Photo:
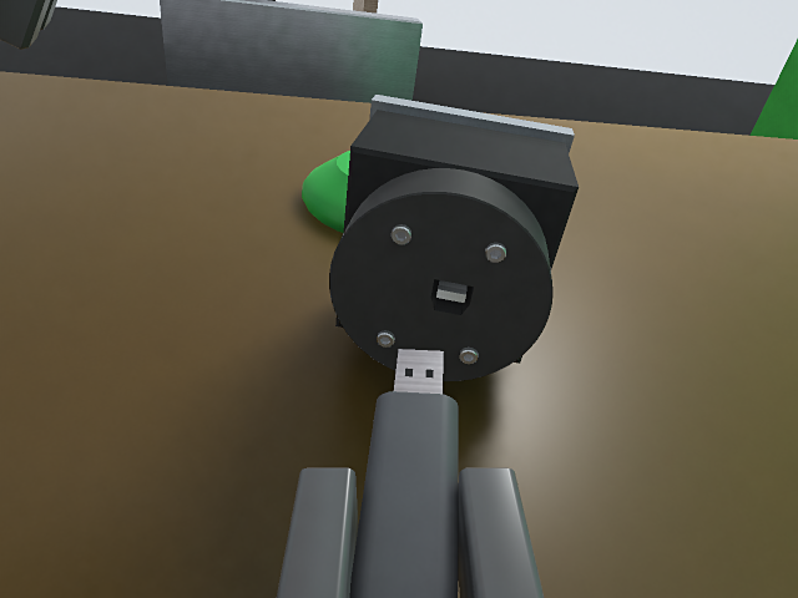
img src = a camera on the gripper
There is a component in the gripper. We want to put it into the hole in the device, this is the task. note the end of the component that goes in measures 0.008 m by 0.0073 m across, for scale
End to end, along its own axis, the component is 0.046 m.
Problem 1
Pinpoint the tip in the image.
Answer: [420, 363]
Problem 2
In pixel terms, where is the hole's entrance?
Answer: [450, 298]
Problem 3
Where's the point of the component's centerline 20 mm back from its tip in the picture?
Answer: [414, 458]
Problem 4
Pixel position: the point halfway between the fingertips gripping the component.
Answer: [406, 502]
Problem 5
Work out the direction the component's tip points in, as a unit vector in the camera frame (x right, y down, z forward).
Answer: [0.09, -0.64, 0.76]
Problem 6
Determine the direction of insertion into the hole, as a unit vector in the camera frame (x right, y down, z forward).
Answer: [0.16, -0.53, 0.83]
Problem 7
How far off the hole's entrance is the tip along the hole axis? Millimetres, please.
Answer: 25 mm
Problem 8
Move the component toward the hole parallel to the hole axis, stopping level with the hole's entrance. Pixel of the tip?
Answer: [434, 289]
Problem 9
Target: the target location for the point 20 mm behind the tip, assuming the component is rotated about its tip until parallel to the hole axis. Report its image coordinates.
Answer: [404, 447]
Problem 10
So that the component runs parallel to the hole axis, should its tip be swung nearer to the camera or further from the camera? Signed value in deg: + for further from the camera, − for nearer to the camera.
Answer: +6.9
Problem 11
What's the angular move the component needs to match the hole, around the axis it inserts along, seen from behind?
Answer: 7.5 degrees clockwise
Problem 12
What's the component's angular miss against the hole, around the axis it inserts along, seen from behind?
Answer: 7.5 degrees counterclockwise
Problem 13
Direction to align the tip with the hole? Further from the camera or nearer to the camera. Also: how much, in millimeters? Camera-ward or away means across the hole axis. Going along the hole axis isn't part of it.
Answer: 1 mm further
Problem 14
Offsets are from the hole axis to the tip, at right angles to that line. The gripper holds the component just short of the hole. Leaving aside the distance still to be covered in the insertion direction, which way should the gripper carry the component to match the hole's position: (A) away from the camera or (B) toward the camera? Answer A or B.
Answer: A
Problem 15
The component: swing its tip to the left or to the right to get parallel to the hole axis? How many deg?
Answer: 4.8° right
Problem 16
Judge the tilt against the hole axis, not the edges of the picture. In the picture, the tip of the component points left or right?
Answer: left
